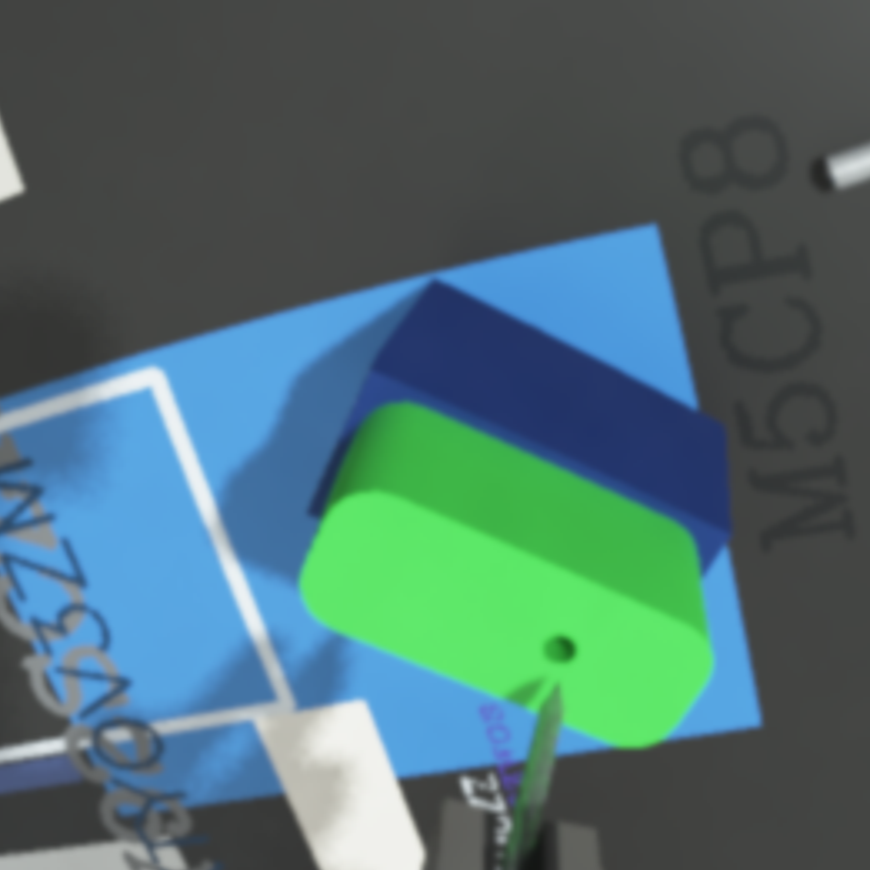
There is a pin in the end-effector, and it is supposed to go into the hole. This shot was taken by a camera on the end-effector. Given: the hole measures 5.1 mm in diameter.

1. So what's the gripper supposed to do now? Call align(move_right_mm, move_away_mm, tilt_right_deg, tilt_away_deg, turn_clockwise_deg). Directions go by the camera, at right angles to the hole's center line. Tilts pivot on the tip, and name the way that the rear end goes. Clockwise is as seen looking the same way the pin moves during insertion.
align(0.0, -2.8, 8, -8, 0)
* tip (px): [558, 683]
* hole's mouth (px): [559, 650]
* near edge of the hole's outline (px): [560, 636]
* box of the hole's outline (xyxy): [542, 636, 576, 664]
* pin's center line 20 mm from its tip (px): [534, 782]
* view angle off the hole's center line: 33.8°
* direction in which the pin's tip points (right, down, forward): [0.18, -0.70, 0.69]
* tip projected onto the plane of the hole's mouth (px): [558, 666]
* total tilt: 11.6°
